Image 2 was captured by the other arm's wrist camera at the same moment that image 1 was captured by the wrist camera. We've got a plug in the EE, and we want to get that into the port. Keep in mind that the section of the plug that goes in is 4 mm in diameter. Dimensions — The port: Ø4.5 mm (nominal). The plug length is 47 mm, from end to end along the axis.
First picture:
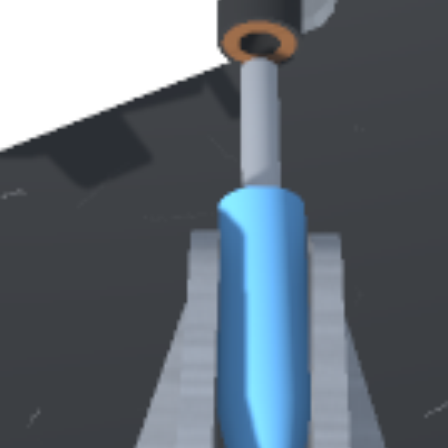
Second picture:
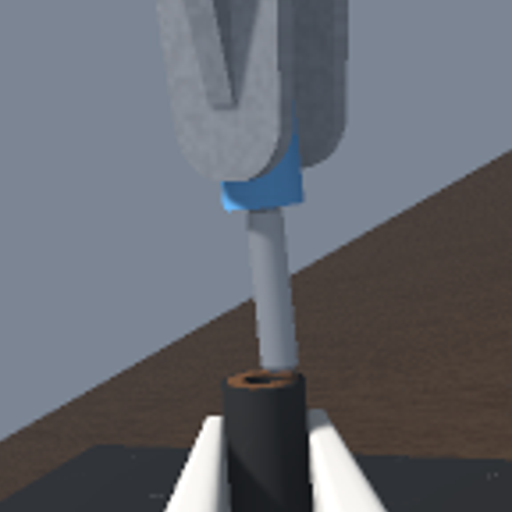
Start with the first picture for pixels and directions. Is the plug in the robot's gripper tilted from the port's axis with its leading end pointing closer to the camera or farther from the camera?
Farther
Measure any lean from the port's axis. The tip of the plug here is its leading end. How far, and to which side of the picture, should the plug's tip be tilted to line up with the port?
2° to the right
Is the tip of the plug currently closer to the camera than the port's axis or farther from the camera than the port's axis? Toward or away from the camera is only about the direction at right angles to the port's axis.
Farther
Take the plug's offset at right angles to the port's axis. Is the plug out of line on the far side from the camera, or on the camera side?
On the far side from the camera, 2 mm.
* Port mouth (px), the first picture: [259, 43]
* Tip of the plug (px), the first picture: [259, 65]
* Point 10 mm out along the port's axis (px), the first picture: [258, 123]
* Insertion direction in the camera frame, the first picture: [0.01, -0.89, 0.45]
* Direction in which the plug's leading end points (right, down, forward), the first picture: [-0.02, -0.87, 0.50]
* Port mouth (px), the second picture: [262, 379]
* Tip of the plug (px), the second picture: [280, 369]
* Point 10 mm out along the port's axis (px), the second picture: [256, 289]
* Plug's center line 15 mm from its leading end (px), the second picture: [266, 233]
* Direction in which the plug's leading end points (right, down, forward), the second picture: [0.10, 0.99, 0.05]
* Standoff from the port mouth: 1 mm
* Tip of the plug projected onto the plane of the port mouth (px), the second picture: [281, 380]
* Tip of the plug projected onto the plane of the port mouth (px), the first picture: [259, 56]
